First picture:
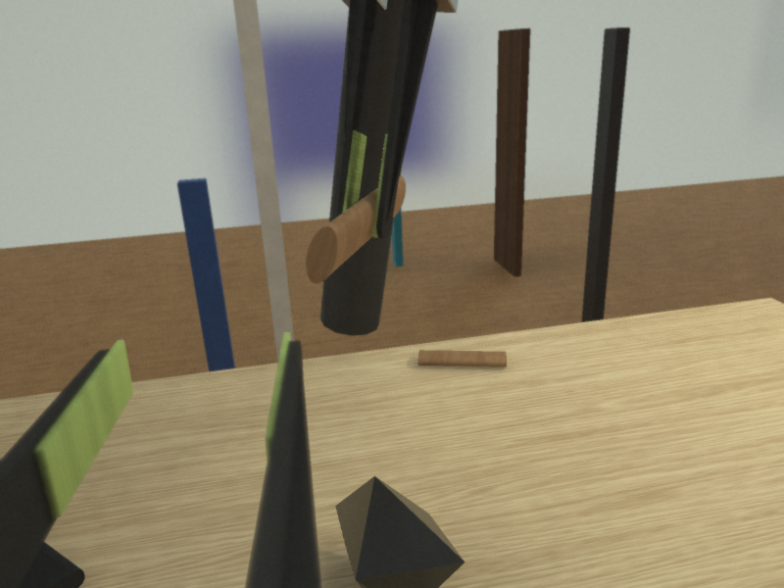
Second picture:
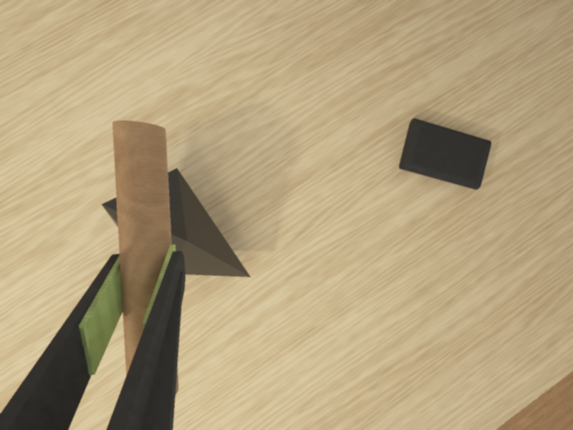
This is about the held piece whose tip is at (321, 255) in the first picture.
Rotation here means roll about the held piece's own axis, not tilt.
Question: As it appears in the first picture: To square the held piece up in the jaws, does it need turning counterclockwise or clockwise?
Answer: Counterclockwise
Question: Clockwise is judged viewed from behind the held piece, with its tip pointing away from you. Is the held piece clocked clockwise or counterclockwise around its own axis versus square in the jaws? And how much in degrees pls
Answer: Counterclockwise, 17°
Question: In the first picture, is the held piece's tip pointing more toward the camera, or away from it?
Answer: Toward
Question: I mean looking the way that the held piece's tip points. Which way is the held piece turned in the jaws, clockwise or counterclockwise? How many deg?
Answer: Counterclockwise, 17°
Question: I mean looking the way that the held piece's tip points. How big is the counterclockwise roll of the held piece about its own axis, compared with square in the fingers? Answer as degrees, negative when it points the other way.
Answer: 17
